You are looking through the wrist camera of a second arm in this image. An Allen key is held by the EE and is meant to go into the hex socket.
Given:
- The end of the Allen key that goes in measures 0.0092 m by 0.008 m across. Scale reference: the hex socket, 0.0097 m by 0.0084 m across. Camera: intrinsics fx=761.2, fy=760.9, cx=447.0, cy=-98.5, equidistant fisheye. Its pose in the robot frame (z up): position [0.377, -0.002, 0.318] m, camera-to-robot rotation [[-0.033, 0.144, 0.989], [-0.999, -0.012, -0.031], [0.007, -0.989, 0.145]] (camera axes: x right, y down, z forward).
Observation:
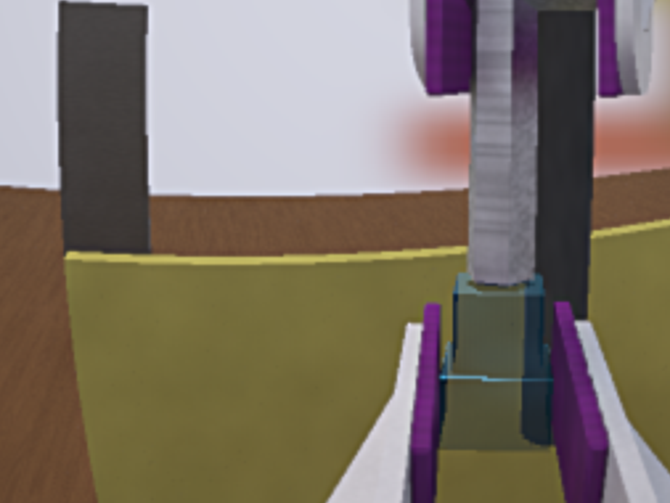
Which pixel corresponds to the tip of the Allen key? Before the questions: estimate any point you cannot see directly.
(500, 279)
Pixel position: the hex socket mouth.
(499, 283)
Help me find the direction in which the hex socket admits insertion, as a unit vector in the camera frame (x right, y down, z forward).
[-0.01, 0.98, -0.21]
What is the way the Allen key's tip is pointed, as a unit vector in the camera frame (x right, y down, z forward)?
[-0.01, 0.98, -0.20]
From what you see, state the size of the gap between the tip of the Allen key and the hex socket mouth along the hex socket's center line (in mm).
3 mm
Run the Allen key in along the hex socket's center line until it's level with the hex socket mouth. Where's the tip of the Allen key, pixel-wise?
(499, 296)
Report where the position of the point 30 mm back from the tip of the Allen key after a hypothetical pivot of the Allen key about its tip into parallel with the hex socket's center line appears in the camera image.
(503, 57)
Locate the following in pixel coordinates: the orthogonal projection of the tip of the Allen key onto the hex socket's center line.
(499, 266)
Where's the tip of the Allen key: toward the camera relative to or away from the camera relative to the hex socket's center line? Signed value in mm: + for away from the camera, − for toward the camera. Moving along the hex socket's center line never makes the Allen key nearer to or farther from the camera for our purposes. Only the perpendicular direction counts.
-6
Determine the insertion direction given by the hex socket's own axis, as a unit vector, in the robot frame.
[-0.07, 0.01, -1.00]
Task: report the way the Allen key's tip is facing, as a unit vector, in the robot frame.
[-0.06, 0.01, -1.00]
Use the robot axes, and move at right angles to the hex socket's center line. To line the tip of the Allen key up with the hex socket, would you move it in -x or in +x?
+x
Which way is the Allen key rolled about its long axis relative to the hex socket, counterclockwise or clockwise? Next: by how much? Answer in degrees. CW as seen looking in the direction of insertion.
clockwise, 17.6°
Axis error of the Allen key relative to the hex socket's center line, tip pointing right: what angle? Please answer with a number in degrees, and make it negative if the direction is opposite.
-0.1
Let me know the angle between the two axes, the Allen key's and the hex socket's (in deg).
0.7°
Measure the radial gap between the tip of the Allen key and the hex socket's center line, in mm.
6 mm
